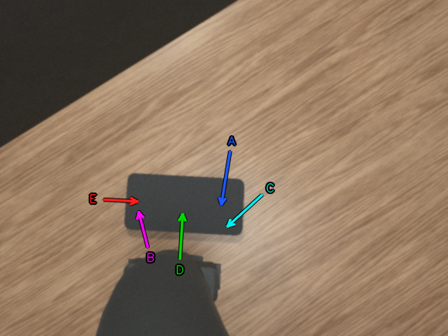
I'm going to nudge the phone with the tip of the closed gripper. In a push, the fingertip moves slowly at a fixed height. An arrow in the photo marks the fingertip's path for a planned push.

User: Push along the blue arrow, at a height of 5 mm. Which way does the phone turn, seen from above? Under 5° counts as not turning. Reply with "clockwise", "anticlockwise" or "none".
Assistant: clockwise
